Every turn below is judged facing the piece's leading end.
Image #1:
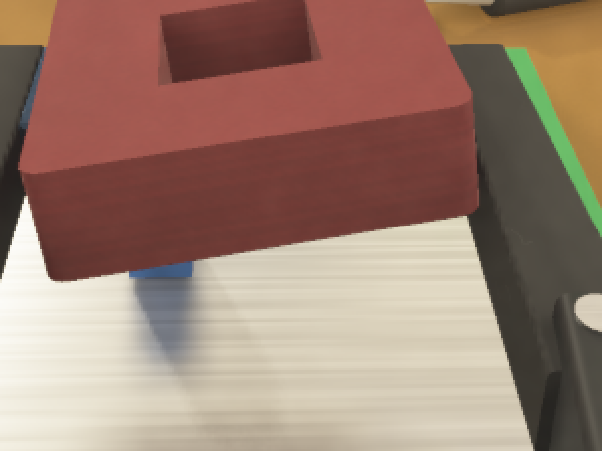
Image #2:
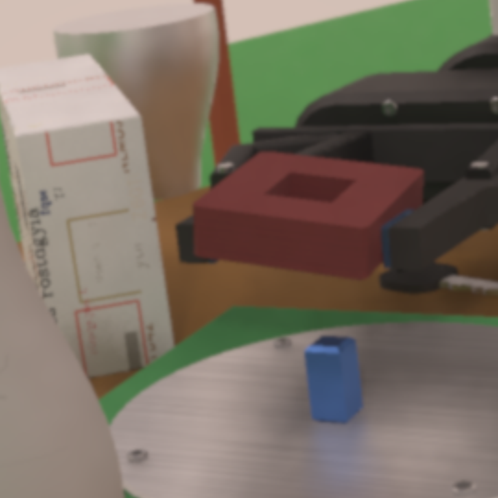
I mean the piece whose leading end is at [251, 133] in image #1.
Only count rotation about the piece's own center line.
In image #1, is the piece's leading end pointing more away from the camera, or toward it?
Away

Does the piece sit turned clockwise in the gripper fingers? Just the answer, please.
Yes
